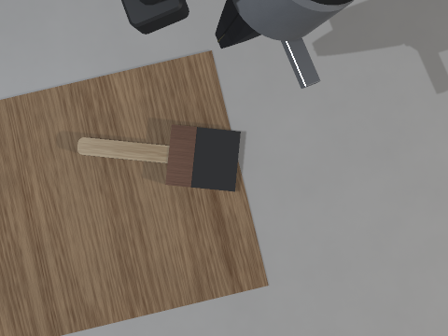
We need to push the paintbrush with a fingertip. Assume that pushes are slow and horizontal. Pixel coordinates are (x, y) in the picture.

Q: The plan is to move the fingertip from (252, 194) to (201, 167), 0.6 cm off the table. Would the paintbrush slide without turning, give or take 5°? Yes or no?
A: Yes
